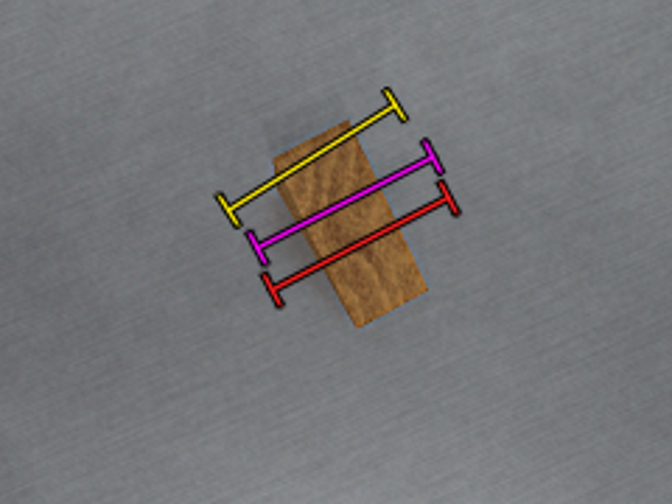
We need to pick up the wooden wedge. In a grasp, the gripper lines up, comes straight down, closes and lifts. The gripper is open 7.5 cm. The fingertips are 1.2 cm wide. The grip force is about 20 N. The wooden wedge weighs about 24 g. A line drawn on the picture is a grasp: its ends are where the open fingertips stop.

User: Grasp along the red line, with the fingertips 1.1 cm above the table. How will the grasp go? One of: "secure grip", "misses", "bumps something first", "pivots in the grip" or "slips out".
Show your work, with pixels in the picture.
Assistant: Open fingertips: (272, 289) and (448, 197)
Way in: clear.
The fingers overlap it by 1.0 cm from their tips.
Width at the pads: 3.0 cm
Once gripped, the pads press on it head-on.
Weight: about 24 g
Center of mass: (340, 210), 1.4 cm horizontally from the middle of where it's gripped
The pads can hold that.
Answer: secure grip
